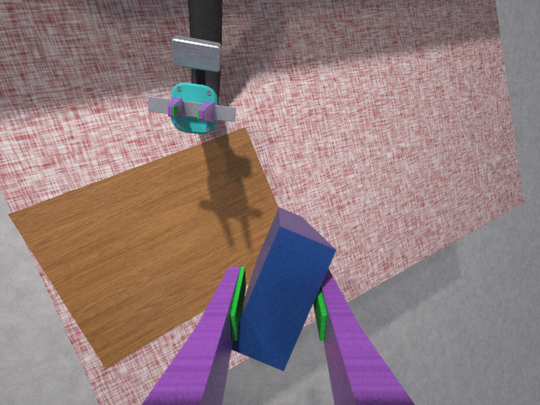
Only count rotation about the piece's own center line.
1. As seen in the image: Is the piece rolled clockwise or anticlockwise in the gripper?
clockwise
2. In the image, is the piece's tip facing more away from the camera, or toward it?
away
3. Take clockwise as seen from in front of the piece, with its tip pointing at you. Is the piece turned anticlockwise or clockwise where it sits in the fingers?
anticlockwise
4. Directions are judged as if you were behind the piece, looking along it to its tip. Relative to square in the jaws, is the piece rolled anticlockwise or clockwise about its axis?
clockwise
